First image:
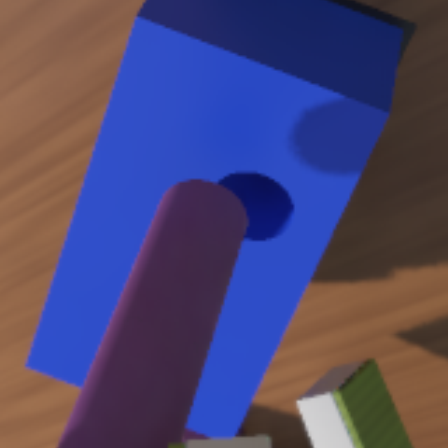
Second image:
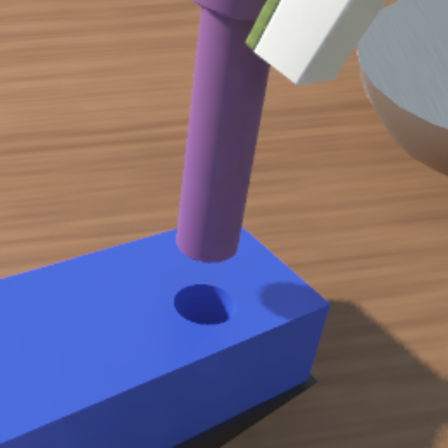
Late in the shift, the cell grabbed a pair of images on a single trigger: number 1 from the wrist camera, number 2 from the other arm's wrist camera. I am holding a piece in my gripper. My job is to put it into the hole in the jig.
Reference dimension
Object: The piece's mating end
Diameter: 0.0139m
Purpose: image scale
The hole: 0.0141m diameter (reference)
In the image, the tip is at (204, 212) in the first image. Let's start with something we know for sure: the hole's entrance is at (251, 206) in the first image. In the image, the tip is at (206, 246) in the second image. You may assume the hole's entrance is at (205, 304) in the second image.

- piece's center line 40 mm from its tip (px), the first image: (130, 415)
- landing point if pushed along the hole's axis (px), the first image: (218, 173)
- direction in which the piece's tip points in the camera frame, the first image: [0.17, -0.47, 0.87]
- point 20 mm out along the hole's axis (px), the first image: (225, 291)
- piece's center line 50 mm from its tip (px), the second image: (238, 23)
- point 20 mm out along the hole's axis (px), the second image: (216, 231)
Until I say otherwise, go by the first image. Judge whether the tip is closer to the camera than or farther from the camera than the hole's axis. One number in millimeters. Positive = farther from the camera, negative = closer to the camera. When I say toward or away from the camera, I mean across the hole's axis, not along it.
-4.4
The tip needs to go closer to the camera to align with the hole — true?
no
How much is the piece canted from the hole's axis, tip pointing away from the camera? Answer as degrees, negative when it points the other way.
0
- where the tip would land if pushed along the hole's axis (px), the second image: (201, 281)
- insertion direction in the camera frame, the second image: [-0.19, 0.75, 0.63]
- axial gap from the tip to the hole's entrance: 10.0 mm
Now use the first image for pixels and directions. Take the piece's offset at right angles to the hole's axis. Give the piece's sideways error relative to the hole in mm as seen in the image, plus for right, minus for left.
-6.8 mm
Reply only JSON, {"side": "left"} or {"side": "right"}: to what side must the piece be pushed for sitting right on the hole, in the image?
{"side": "right"}
